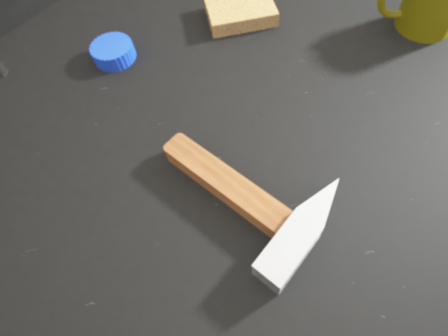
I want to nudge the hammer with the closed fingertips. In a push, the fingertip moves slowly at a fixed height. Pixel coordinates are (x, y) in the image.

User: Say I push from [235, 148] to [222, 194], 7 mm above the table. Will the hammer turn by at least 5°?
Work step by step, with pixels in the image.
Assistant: In the image, it goes mostly down.
The center of mass is at [290, 234].
The push's line passes left of the center of mass.
Pushing down, left of the center of mass, turns it counterclockwise.
Answer: Yes.
